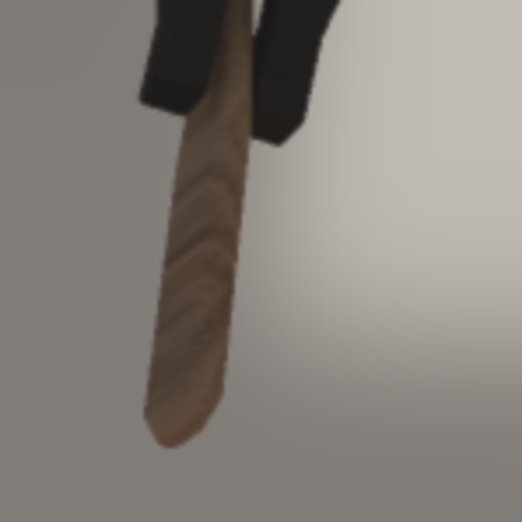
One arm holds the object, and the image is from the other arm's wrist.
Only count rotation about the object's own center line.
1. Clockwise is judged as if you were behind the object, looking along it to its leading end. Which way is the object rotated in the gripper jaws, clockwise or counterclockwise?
Counterclockwise
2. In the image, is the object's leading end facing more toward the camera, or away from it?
Toward
